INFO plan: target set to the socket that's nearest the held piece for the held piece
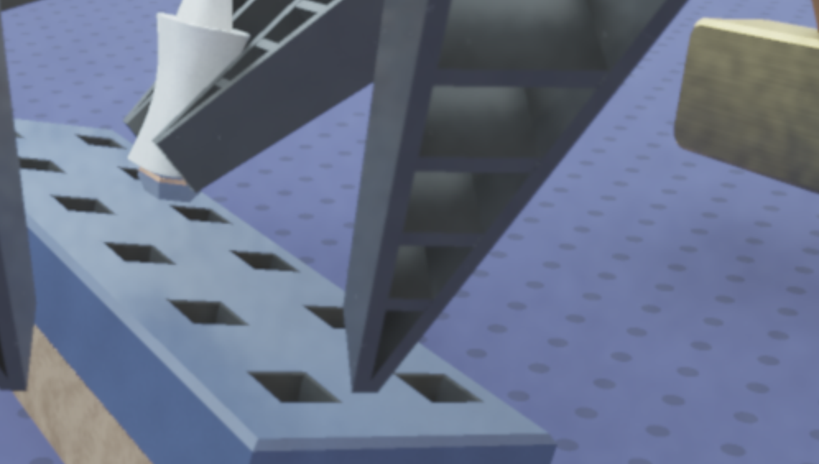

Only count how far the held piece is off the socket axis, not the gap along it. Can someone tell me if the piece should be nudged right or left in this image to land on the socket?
It should be nudged left.
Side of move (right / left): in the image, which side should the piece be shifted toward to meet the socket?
Left
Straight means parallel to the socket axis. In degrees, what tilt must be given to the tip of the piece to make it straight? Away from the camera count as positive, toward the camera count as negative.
+3°
